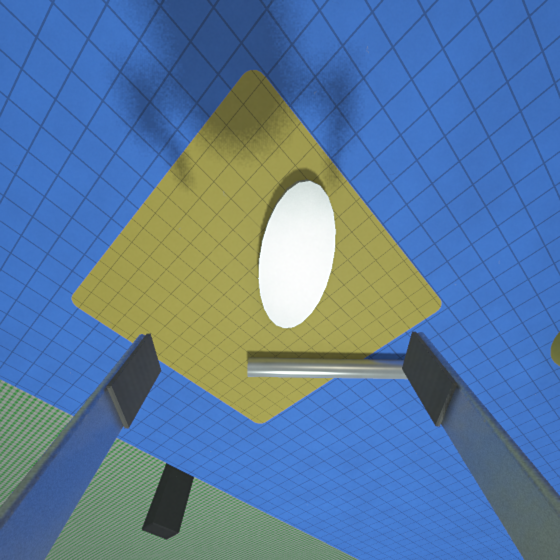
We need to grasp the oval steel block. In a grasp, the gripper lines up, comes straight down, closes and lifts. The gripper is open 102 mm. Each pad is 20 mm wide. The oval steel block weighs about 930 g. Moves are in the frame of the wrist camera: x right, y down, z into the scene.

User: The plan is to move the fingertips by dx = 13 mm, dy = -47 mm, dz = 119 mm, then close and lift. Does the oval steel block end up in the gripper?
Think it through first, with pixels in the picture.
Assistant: Open fingertips: [238, 260] and [353, 259]
Their height above the table: 8 mm
Way in: clear.
The fingers overlap it by 10 mm from their tips.
Width at the pads: 62 mm
Once gripped, the pads press on it about 5° from head-on.
Weight: about 930 g
Center of mass: [295, 260], 1 mm horizontally from the middle of where it's gripped
The pads can hold that.
Answer: Yes.
